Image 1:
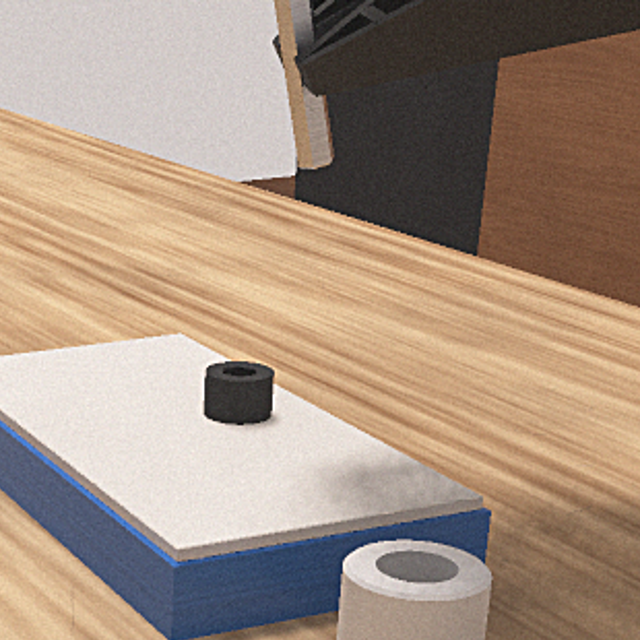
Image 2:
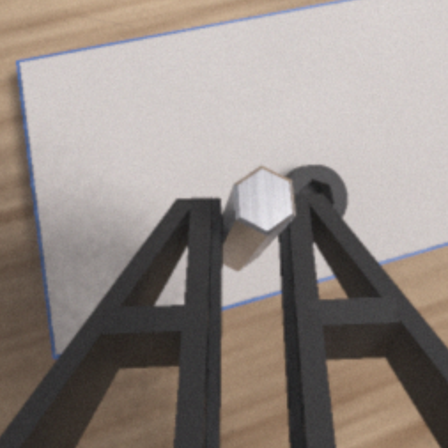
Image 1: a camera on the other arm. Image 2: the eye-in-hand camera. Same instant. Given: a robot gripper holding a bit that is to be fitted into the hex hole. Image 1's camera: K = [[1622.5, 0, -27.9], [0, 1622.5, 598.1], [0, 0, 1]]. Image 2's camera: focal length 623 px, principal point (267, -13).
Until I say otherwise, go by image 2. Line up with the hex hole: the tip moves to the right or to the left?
Right

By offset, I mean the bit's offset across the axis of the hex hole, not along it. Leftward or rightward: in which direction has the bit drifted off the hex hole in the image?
Leftward

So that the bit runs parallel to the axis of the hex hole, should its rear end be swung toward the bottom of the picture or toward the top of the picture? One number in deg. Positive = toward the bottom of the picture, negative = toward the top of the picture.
13

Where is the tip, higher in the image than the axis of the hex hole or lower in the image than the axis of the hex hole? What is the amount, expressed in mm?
Lower, 5.4 mm

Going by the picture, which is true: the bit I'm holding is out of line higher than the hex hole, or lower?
lower

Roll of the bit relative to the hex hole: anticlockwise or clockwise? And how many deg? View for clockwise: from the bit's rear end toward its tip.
Clockwise, 10 deg

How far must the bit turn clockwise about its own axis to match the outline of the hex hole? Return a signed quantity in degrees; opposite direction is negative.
-10
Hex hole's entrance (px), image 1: (239, 370)
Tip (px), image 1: (316, 163)
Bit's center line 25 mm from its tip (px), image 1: (296, 20)
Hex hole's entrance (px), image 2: (317, 197)
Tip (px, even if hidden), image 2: (236, 246)
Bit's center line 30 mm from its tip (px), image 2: (264, 200)
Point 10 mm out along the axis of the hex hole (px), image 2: (328, 198)
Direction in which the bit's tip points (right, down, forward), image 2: [-0.13, 0.50, 0.85]
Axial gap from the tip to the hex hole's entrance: 44.5 mm
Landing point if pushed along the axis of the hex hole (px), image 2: (211, 225)
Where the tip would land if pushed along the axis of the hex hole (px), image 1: (300, 403)
